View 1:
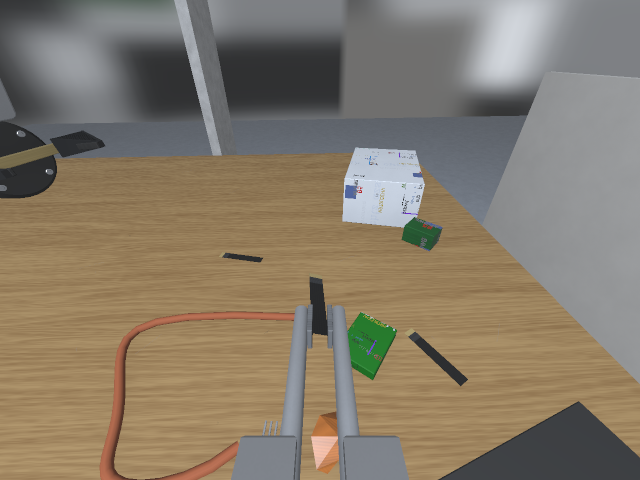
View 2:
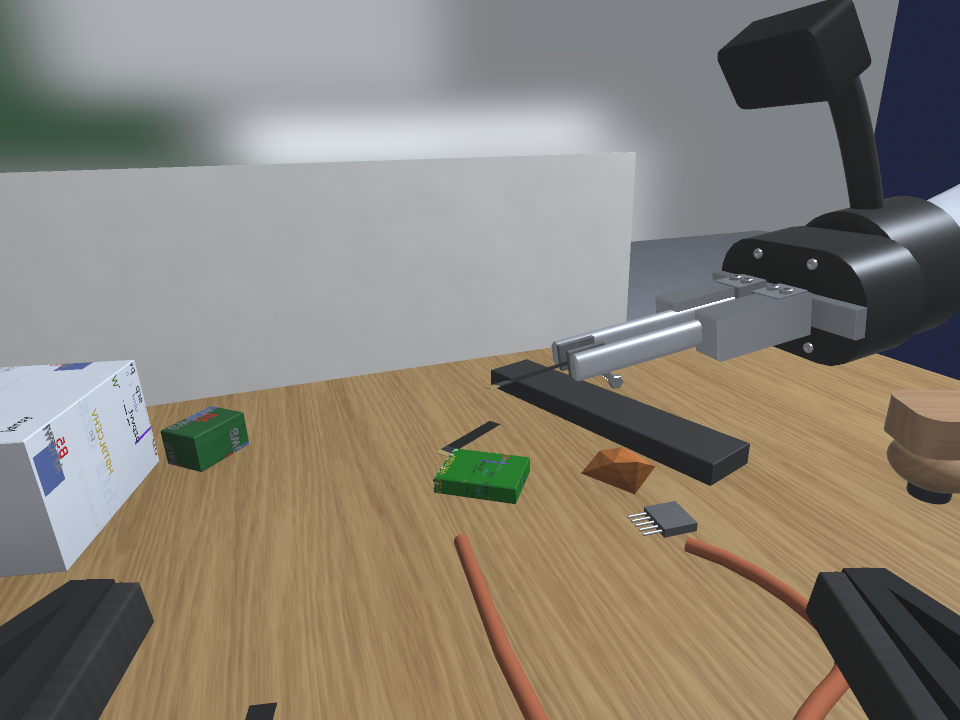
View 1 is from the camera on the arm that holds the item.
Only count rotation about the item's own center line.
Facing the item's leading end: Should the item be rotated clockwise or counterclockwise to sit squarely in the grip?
clockwise
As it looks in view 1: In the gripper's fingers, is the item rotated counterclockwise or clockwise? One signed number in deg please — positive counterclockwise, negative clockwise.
-16
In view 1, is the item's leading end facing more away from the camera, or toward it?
away
